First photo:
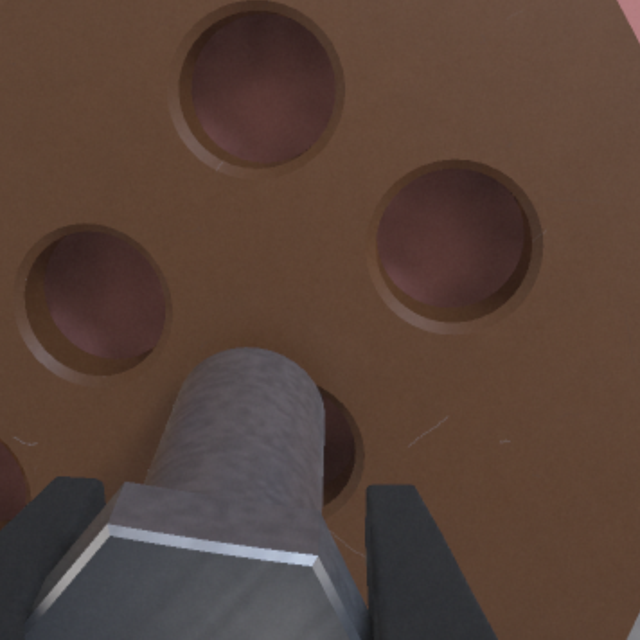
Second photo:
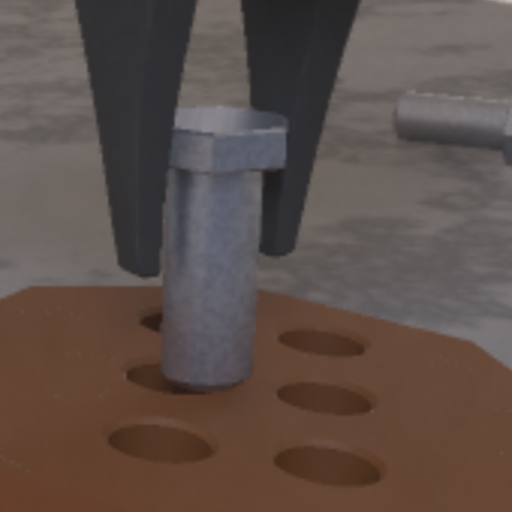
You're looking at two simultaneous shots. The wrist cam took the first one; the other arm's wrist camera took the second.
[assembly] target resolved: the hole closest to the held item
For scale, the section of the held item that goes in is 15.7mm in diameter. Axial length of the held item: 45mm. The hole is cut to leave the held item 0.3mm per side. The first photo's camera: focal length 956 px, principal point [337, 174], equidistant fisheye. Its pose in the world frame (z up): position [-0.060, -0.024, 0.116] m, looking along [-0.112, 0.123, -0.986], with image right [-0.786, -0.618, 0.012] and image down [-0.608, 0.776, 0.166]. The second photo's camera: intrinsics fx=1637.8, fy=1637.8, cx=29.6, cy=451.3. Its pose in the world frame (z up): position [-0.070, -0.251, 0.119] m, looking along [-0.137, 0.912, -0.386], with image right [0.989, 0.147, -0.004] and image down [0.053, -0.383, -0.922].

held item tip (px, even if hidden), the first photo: [251, 408]
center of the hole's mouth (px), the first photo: [280, 454]
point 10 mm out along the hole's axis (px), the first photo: [268, 493]
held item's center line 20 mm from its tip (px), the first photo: [232, 501]
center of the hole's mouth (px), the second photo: [173, 374]
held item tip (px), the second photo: [206, 380]
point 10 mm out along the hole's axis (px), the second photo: [180, 320]
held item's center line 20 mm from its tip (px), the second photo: [210, 267]
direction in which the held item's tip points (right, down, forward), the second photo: [0.00, 0.93, 0.37]
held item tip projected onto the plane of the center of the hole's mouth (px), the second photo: [205, 384]
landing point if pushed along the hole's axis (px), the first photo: [252, 406]

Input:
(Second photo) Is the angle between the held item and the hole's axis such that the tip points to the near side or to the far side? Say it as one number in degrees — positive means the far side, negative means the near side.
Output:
-1

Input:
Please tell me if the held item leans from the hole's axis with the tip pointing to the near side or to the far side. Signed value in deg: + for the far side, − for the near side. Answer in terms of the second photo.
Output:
-1

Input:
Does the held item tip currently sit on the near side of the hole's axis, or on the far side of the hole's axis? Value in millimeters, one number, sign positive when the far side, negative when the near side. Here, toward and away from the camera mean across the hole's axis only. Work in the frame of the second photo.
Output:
-2.6

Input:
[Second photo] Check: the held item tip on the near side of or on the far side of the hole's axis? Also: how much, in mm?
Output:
2.6 mm to the near side

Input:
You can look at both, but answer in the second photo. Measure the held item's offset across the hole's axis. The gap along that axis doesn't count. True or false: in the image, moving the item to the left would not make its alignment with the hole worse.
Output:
True

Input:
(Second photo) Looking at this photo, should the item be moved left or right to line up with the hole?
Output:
It should be moved left.

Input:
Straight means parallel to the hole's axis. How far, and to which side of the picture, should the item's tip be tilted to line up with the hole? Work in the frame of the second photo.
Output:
5° to the left

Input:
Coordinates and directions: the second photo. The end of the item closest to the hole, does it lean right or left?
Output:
It leans right.

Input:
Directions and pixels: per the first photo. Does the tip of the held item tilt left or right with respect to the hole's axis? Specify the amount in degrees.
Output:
4° left
